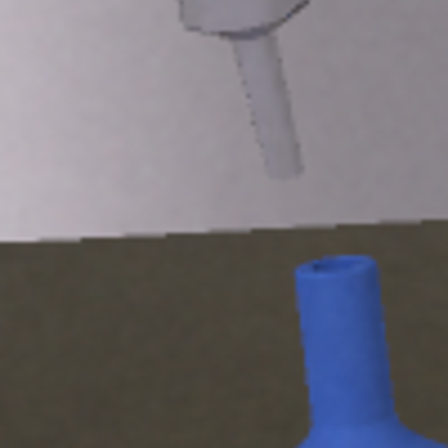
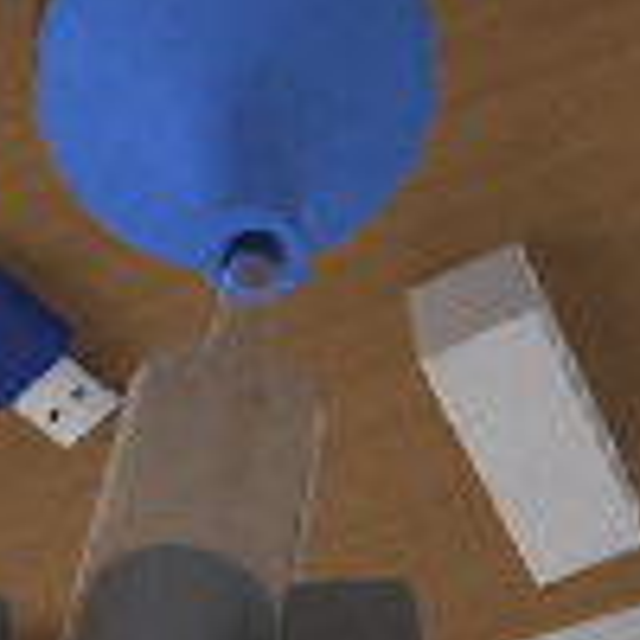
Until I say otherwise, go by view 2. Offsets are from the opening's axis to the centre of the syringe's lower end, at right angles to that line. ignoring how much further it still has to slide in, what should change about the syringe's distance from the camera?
make it farther
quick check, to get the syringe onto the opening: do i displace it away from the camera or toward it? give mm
away from the camera, 5 mm
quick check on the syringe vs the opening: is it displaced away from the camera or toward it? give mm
toward the camera, 5 mm
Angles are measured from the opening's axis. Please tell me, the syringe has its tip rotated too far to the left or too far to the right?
Too far to the right.
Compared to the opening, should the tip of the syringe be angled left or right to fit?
Left.
